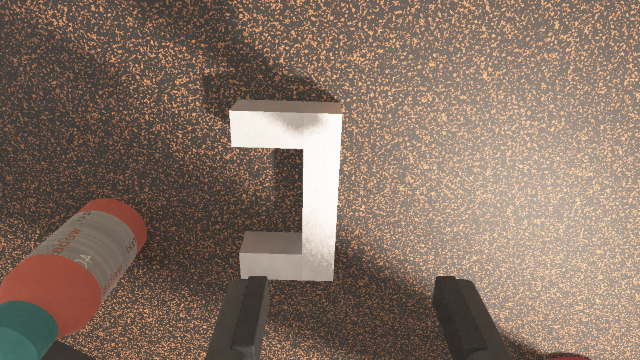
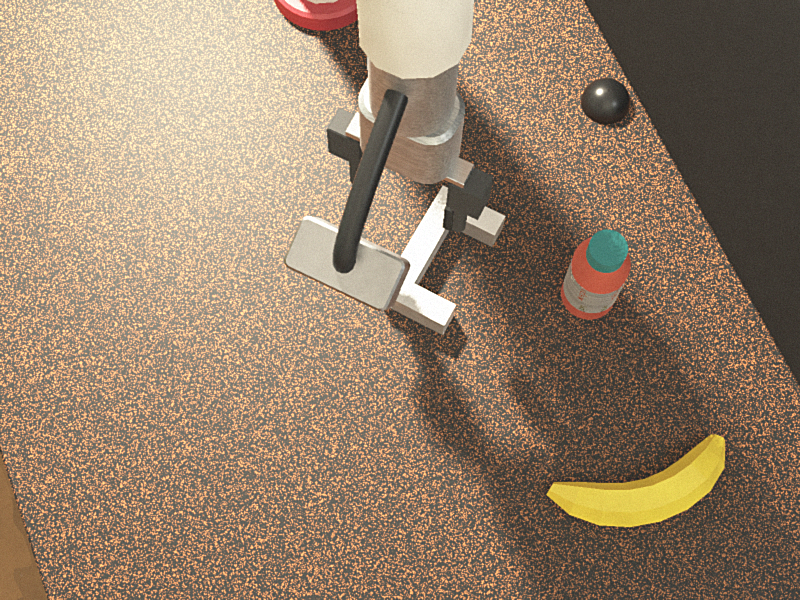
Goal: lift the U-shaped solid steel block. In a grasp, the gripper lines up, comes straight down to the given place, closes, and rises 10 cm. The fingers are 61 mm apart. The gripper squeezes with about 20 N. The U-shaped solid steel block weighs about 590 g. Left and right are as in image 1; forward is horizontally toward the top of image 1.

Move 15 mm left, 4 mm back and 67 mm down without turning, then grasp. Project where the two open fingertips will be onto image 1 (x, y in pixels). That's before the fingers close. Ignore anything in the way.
(255, 210) and (371, 210)

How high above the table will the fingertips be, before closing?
29 mm

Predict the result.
The fingers miss it, and close on air.

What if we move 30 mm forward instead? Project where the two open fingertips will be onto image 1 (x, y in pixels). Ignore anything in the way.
(263, 220) and (444, 219)

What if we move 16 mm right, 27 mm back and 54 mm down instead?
(314, 259) and (431, 259)
